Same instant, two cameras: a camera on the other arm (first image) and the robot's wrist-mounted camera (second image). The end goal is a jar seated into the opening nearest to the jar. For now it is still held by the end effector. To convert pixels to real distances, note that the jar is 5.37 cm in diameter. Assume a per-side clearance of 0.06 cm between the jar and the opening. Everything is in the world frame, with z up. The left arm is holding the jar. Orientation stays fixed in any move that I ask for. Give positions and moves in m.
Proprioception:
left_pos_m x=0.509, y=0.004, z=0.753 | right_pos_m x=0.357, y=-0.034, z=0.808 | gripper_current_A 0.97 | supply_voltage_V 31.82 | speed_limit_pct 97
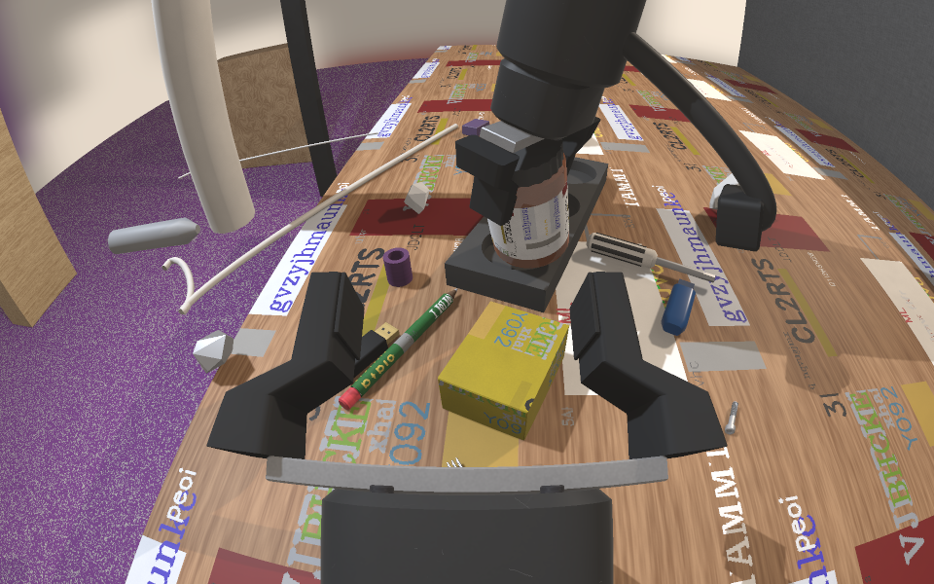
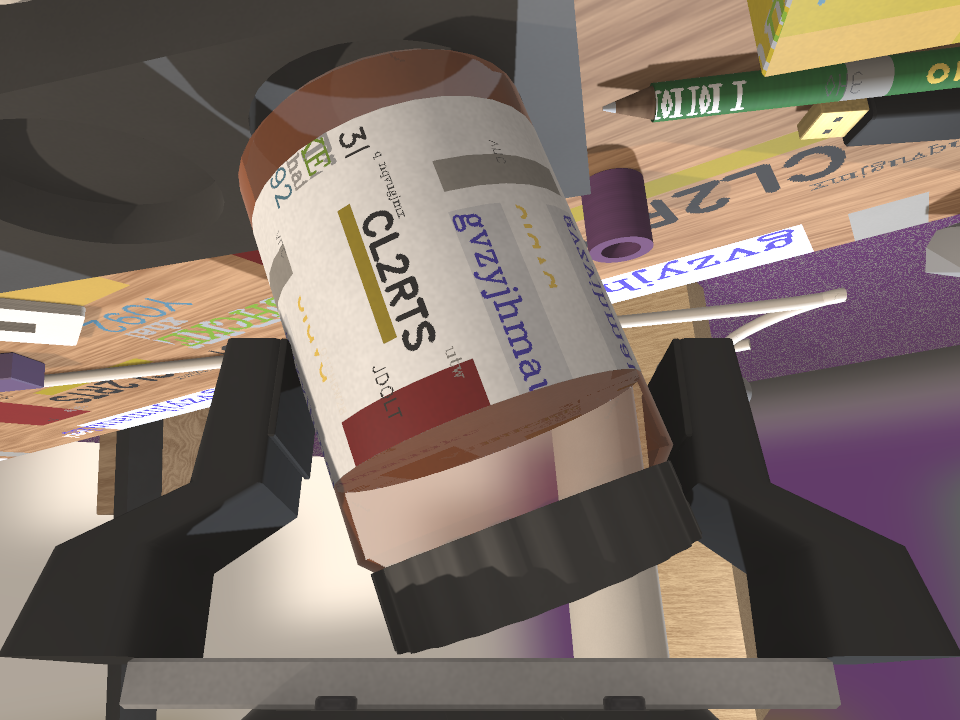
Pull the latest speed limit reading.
97%
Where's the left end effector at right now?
x=0.509, y=0.004, z=0.753
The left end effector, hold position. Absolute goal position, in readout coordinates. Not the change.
x=0.509, y=0.004, z=0.753
